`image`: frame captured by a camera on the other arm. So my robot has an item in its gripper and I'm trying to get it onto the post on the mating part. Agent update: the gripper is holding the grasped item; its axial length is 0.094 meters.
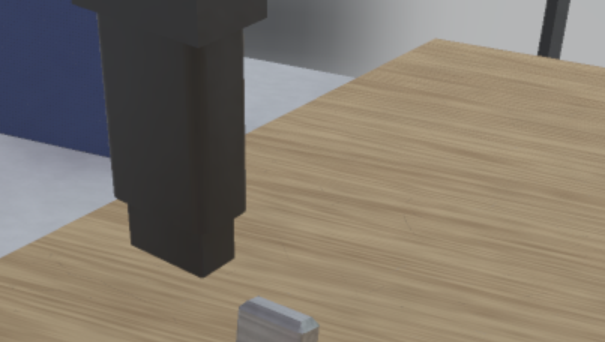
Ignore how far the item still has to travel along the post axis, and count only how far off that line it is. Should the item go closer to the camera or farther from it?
Closer
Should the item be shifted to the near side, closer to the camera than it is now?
Yes
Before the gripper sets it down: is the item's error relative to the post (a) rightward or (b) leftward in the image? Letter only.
b
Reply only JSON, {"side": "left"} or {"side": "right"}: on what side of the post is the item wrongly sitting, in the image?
{"side": "left"}
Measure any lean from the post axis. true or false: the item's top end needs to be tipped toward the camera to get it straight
false
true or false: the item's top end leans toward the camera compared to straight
true
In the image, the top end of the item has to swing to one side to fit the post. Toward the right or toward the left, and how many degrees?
Toward the right, 5°
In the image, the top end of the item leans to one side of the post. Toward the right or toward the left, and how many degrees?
Toward the left, 5°
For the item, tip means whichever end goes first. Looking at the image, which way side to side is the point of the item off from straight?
Right
